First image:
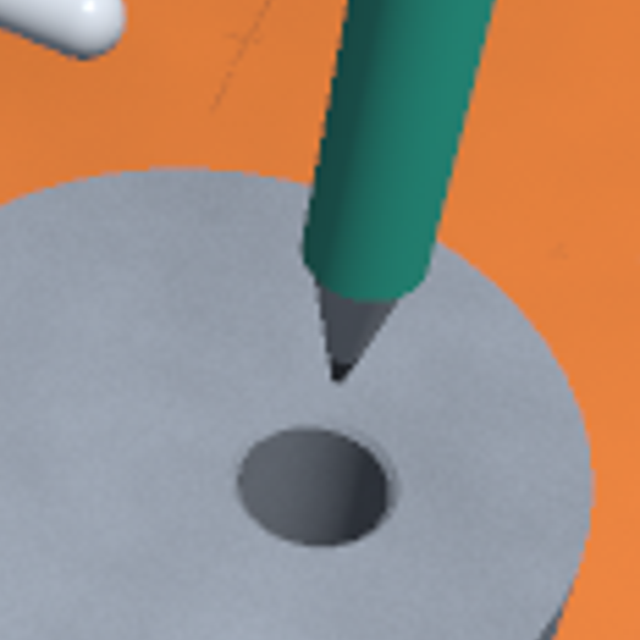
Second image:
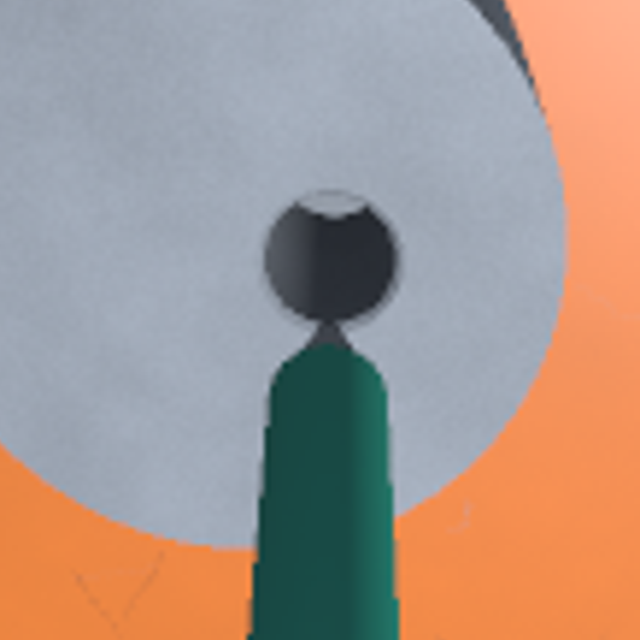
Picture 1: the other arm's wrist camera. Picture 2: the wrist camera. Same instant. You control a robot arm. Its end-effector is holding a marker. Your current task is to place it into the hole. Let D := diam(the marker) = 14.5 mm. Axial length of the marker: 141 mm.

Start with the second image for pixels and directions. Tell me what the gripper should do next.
It's lined up and straight, so slide it straight in.
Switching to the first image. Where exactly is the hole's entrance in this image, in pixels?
(315, 480)
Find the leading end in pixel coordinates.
(337, 379)
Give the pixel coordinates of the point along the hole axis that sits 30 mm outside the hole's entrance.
(349, 314)
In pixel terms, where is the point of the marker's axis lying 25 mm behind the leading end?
(370, 229)
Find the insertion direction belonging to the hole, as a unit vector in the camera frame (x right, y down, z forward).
[-0.08, 0.57, 0.82]
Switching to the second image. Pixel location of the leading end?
(329, 322)
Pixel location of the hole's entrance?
(329, 264)
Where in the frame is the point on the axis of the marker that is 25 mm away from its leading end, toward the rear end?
(327, 416)
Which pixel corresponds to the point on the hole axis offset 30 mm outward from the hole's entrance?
(326, 363)
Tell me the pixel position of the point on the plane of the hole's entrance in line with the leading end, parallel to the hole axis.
(331, 263)
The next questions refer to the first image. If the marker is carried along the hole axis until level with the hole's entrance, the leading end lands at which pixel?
(316, 480)
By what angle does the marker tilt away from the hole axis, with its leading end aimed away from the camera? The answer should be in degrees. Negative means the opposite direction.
0
